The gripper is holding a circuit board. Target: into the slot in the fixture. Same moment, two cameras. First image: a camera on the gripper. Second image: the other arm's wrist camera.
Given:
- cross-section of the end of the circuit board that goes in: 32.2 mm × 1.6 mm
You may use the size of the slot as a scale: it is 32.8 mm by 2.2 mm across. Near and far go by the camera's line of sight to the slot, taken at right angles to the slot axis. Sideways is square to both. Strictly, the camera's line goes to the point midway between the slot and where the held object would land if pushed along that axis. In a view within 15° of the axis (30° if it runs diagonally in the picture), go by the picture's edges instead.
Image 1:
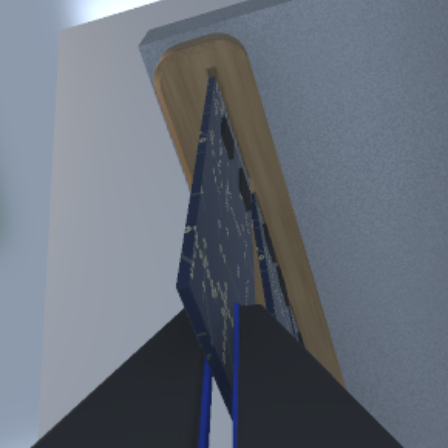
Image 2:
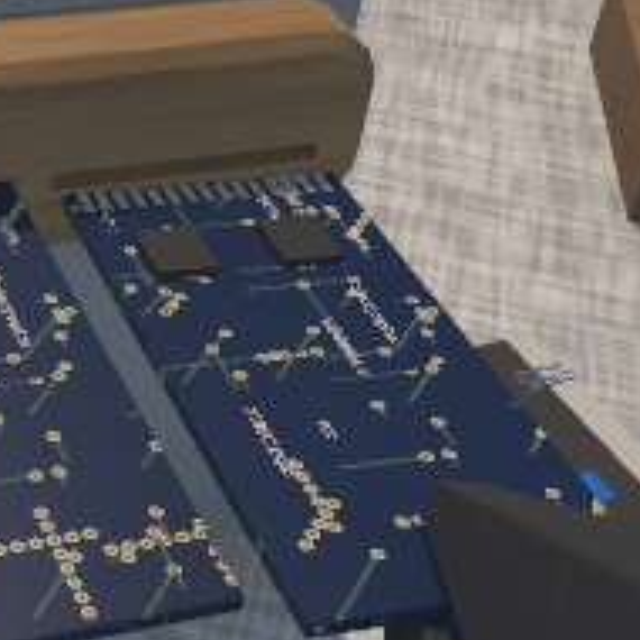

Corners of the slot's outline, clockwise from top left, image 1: x=206, y=70, x=215, y=68, x=250, y=179, x=242, y=181
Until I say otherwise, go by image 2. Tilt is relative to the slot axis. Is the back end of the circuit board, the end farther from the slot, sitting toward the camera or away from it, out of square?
Toward the camera
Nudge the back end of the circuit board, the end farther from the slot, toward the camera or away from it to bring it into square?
Away from it
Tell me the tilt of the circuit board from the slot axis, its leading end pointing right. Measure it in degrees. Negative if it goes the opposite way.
0
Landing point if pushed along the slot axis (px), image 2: x=186, y=169
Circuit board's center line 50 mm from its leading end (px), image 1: x=225, y=279
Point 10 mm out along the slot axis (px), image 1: x=231, y=142
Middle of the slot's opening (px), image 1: x=229, y=126
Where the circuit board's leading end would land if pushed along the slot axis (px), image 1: x=229, y=127
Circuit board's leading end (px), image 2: x=199, y=188
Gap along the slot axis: 3.7 mm
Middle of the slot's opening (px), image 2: x=188, y=169
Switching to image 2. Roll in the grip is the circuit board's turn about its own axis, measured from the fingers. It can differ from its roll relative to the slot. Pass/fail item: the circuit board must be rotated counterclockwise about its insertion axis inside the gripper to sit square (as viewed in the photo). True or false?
False
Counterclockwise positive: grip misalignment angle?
+15°
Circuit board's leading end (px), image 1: x=230, y=132
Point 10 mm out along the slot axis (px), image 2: x=224, y=221
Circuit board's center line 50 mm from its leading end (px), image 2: x=394, y=472
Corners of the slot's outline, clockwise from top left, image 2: x=54, y=177, x=319, y=146, x=315, y=161, x=52, y=194
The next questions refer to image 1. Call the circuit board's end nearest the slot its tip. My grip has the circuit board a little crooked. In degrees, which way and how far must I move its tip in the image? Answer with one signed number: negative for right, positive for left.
4°
